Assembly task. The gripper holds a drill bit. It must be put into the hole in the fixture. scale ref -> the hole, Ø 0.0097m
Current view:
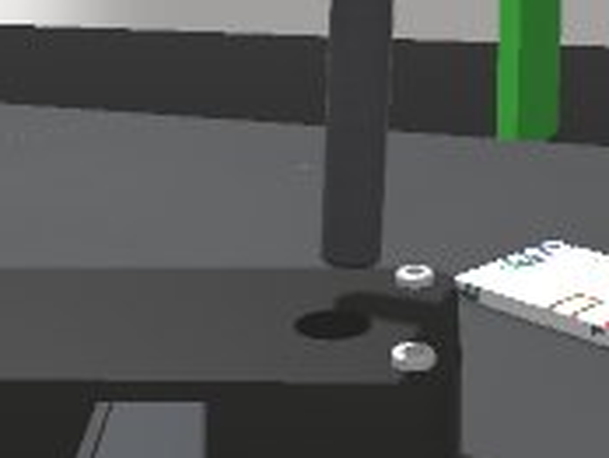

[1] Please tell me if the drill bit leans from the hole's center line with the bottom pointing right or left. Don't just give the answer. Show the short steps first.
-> Bottom at [350, 264]
30 mm back along its center line: [361, 25]
If it were straight, that would be at [344, 28]
The difference has a component of 16.9 px right
At about 8.26 px/mm, that's 16.9 / 8.26 = 2.0 mm
Its top leans asin(2.0 / 30) = 4° that way, so its bottom points left
=> left
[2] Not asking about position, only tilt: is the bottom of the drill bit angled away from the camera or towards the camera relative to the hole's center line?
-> towards
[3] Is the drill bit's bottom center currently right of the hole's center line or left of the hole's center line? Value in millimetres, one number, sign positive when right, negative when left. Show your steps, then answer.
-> Bottom at [350, 264], hole at [332, 324]
Gap along the axis ≈ 4.7 mm
Pushed straight in, it lands at [351, 298]
Its miss has a component of 18.9 px right
Scale that way ≈ 7.94 px/mm
Offset = 18.9 / 7.94 = 2.4 mm
=> 2.4
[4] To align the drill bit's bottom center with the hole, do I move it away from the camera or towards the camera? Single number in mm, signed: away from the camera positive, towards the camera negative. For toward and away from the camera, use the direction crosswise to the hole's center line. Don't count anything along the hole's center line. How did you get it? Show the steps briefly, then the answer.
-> Bottom at [350, 264], hole at [332, 324]
Gap along the axis ≈ 4.7 mm
Pushed straight in, it lands at [351, 298]
Its miss has a component of 25.5 px away from the camera
Scale that way ≈ 2.99 px/mm
Offset = 25.5 / 2.99 = 8.5 mm
=> -8.5
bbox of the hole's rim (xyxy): [293, 309, 372, 340]
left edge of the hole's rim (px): [293, 325]
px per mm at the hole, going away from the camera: 3.1
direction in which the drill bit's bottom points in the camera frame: [-0.03, 0.98, 0.19]
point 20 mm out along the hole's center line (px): [328, 167]
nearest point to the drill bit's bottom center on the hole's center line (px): [331, 288]
